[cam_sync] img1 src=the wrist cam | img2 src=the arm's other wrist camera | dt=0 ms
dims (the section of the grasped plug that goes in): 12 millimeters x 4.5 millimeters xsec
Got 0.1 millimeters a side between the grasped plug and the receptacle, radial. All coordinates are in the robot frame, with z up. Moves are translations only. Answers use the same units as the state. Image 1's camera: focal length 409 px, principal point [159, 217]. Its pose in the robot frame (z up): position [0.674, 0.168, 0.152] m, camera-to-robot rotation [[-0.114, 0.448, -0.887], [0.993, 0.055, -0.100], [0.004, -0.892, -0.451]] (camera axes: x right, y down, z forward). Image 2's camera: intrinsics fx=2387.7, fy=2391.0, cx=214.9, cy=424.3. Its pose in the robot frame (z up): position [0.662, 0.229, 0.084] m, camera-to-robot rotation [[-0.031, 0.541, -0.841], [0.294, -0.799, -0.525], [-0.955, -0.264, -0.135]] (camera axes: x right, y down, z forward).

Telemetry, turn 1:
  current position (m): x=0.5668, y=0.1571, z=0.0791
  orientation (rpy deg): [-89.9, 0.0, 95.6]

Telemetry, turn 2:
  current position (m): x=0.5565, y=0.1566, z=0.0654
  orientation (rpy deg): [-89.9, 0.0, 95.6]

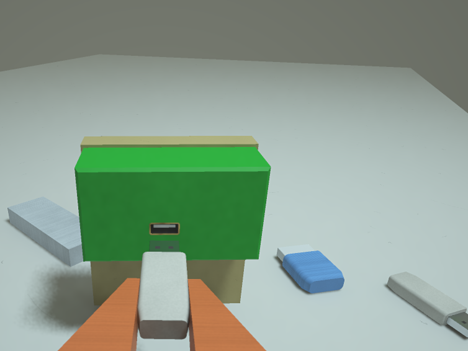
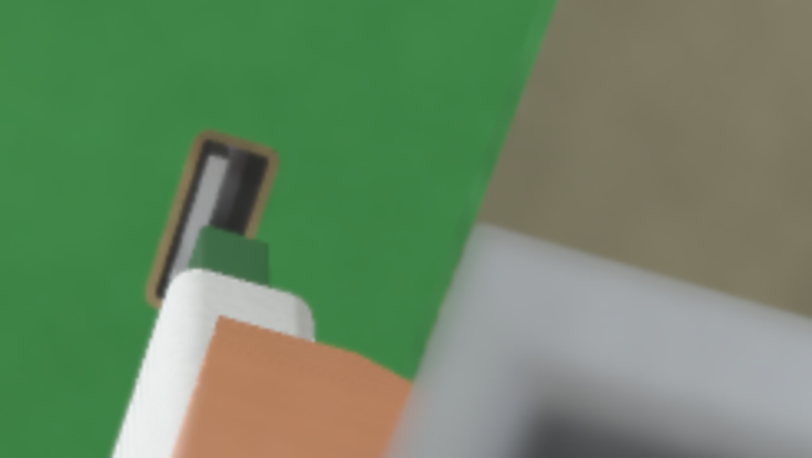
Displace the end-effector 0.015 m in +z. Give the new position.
x=0.5565, y=0.1566, z=0.0804
